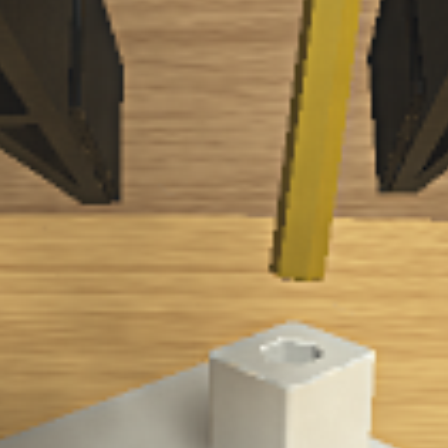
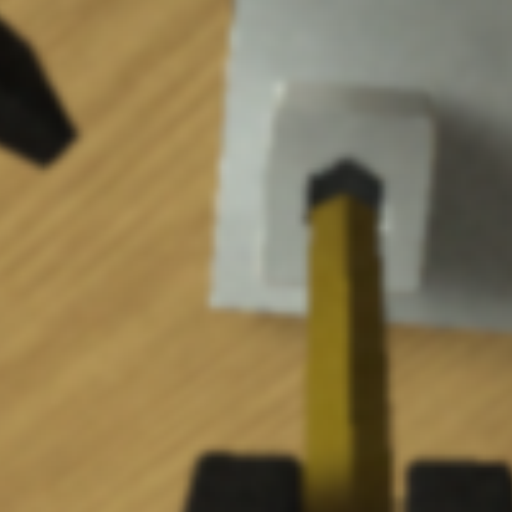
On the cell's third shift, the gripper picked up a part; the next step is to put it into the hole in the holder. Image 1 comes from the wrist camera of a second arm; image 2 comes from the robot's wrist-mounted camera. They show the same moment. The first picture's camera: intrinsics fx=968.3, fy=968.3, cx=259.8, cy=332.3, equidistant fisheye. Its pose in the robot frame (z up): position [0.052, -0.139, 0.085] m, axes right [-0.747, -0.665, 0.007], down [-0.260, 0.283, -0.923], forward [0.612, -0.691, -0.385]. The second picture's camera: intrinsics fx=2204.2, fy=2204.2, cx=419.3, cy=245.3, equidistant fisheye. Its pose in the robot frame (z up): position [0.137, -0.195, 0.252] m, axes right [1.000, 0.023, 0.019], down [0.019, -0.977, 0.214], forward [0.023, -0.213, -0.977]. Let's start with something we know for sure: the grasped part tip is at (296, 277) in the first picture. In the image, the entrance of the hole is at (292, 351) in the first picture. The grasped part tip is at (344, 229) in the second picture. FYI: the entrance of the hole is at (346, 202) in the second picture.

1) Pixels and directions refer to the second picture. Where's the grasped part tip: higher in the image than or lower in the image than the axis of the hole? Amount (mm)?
lower, 0.5 mm

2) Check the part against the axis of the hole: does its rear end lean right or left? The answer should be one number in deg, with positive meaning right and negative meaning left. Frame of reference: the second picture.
1

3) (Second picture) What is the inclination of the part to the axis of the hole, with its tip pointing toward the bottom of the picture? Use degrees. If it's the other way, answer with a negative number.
-12
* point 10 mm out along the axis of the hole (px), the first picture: (293, 287)
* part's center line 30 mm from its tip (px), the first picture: (323, 68)
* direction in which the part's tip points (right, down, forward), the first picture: [-0.12, 0.97, 0.22]
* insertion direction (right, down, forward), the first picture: [-0.01, 0.92, 0.38]
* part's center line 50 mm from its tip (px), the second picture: (348, 486)
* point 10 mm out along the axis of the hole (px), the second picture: (345, 221)
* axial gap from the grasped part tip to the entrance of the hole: 11.5 mm
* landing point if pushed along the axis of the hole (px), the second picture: (345, 206)
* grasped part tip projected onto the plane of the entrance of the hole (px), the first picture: (294, 350)

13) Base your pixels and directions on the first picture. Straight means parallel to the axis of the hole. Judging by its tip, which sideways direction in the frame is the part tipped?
Left

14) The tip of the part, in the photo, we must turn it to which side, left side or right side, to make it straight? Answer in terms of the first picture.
right
